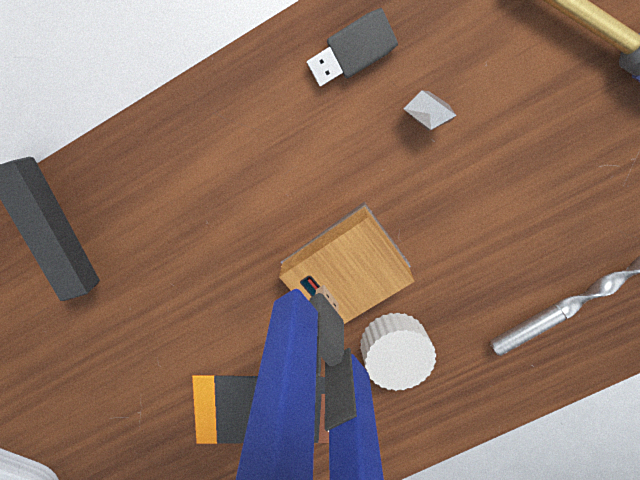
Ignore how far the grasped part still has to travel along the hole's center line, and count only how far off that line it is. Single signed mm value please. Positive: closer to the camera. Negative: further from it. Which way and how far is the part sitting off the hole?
5.4
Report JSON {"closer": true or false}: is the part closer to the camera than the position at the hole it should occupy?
{"closer": true}
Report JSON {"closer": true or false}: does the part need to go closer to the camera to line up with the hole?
{"closer": false}
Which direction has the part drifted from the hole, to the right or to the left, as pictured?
It has drifted to the right.
